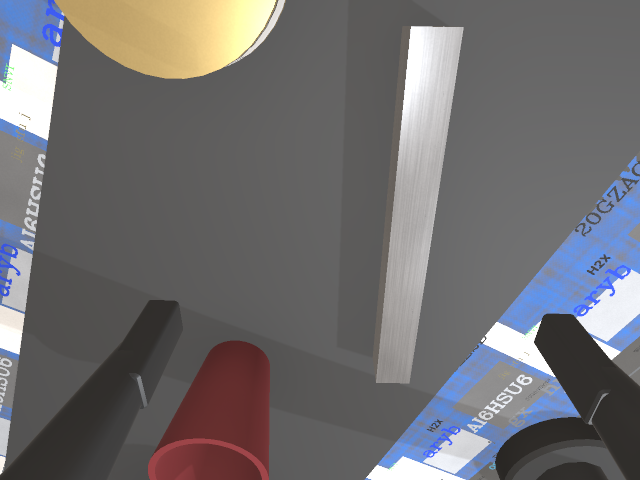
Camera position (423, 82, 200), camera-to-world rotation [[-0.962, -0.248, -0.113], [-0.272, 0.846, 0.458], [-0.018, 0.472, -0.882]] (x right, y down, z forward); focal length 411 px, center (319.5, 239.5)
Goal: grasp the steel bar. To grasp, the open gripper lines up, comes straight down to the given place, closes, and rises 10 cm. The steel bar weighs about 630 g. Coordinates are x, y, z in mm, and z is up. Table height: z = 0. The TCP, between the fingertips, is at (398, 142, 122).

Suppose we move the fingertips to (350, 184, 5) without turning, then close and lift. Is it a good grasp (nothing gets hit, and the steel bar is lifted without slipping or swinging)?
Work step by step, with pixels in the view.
Open fingertips: (326, 259) and (481, 265)
Their height above the table: 5 mm
Way in: clear.
The fingers overlap it by 16 mm from their tips.
Width at the pads: 20 mm
Once gripped, the pads press on it head-on.
Weight: about 630 g
Center of mass: (406, 234), 20 mm horizontally from the middle of where it's gripped
The pads can hold that.
Answer: Yes
